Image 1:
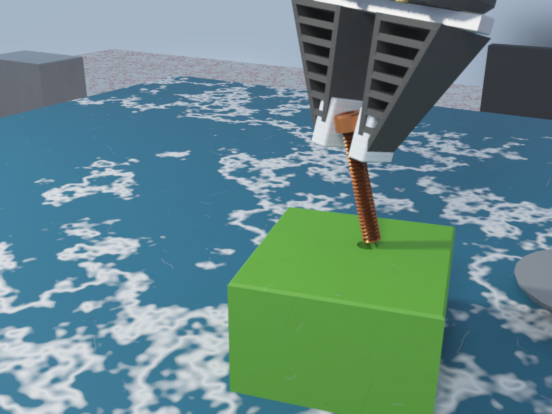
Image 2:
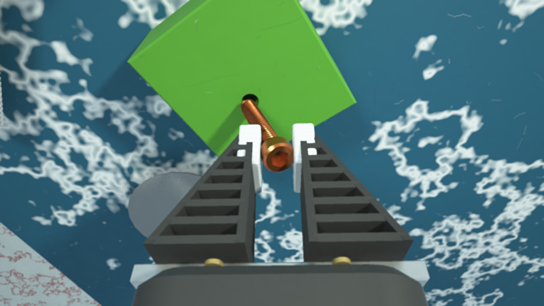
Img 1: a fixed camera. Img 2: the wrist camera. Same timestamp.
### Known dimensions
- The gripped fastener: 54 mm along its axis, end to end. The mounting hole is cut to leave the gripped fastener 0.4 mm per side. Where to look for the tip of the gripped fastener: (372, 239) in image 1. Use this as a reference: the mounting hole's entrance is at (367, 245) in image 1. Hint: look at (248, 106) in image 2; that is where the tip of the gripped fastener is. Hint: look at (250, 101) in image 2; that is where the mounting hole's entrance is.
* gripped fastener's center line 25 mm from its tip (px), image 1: (361, 183)
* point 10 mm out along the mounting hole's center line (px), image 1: (368, 223)
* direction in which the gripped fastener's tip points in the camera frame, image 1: [0.21, 0.94, 0.27]
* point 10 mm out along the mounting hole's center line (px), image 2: (250, 111)
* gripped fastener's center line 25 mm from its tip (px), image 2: (260, 126)
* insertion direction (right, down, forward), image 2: [-0.06, -0.58, 0.81]
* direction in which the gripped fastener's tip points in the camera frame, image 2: [-0.27, -0.47, 0.84]
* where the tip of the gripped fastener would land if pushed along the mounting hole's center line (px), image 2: (248, 104)
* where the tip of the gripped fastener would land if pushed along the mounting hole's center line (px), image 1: (371, 245)

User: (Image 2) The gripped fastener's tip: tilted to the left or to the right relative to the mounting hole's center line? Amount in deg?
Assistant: 13 degrees left

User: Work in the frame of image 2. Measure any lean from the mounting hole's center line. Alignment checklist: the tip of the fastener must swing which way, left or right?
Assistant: right

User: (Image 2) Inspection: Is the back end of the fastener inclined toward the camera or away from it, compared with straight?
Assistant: The back end is inclined 7° toward the camera.

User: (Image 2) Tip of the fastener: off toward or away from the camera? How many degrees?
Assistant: Away, 7°

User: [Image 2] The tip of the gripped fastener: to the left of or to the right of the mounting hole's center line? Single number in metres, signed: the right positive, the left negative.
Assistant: -0.0010

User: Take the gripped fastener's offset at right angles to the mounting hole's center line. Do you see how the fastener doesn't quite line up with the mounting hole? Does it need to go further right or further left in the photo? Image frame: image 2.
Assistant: It needs to go further right.

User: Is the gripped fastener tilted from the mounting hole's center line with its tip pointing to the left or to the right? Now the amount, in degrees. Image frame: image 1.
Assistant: 14 degrees right
